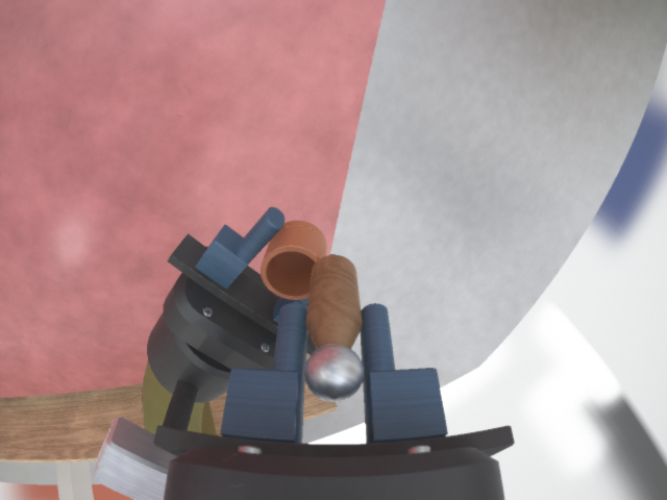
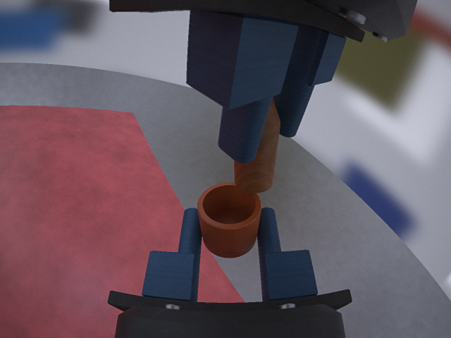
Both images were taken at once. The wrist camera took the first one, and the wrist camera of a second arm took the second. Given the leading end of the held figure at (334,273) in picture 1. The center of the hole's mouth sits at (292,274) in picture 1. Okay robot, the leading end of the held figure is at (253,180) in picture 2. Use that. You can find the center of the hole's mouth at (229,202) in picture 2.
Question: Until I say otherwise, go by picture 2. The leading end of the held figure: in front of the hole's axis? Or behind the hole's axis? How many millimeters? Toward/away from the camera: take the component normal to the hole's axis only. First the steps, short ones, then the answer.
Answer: Picture 2: leading end at (253,180), hole at (229,202)
Picture 1: leading end at (334,273), hole at (292,274)
Let g be the gap along the axis, d the offset away from picture 2's camera, and s the offset to the right in picture 2
s ≈ 10.3 mm
In picture 2 it looks 10.1 mm out along the axis: 0.68 g + 0.73 d - 0.06 s = 10.1
In picture 1 it looks -3.5 mm out along the axis: 0.58 g - 0.67 d + 0.46 s = -3.5
Solving: g = 1.3 mm, d = 13.4 mm
Answer: behind, 13.4 mm
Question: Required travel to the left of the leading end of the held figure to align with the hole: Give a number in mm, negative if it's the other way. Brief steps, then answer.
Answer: Leading end at (253,180), hole at (229,202)
Gap along the axis ≈ 1.4 mm
Pushed straight in, it lands at (253,182)
Its miss has a component of 23.2 px to the right
Scale that way ≈ 2.26 px/mm
Offset = 23.2 / 2.26 = 10.3 mm
Answer: 10.3
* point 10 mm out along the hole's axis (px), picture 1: (289,289)
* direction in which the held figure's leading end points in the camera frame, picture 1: [-0.01, -0.51, 0.86]
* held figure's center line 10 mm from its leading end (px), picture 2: (254,162)
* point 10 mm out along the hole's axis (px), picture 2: (229,185)
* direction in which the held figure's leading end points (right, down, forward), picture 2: [0.03, 0.79, 0.62]
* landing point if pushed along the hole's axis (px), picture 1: (334,271)
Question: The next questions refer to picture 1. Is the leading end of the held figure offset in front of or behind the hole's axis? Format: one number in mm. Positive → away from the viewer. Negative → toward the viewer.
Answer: -3.5
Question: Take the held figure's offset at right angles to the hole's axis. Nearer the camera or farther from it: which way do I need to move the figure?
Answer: Farther from it.
